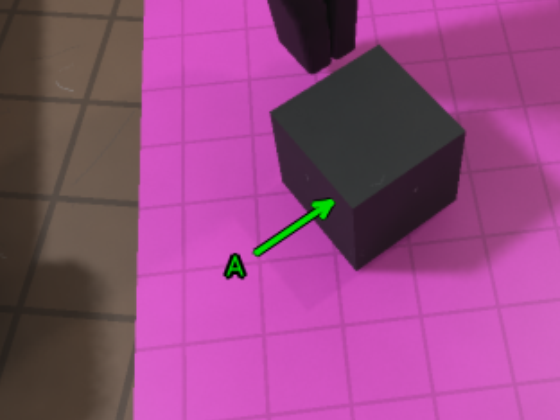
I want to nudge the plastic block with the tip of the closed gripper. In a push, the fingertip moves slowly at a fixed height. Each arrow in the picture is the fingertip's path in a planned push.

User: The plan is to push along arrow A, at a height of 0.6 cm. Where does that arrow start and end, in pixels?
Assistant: From (256, 252) to (330, 202)

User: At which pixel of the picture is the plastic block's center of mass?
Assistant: (367, 158)

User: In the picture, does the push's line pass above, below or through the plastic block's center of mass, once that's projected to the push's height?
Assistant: Through it

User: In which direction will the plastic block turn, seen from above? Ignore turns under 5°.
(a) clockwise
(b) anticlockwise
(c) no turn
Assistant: c
